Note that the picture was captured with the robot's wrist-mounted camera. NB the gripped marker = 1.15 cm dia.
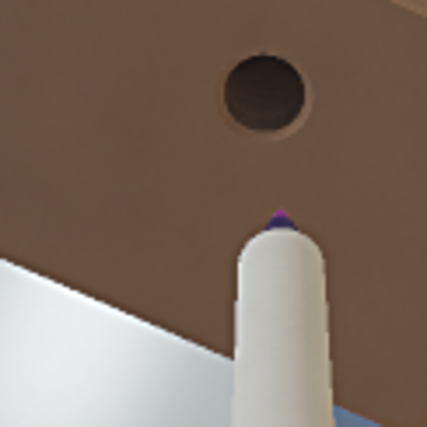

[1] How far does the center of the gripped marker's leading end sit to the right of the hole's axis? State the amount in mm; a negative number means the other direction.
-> +5
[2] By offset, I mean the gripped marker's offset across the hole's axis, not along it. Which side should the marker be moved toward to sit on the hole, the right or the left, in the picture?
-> left
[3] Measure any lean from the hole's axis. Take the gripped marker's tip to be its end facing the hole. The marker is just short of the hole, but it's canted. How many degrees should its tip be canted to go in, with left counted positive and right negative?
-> -3°
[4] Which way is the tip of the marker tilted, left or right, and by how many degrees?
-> Left, 3 degrees
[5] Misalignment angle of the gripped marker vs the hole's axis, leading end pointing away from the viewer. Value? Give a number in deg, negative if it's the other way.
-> -1
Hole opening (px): [263, 96]
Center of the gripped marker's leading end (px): [280, 212]
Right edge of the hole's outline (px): [304, 101]
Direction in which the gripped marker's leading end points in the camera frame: [0.01, -0.30, 0.95]
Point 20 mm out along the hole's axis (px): [257, 139]
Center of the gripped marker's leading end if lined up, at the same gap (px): [249, 198]
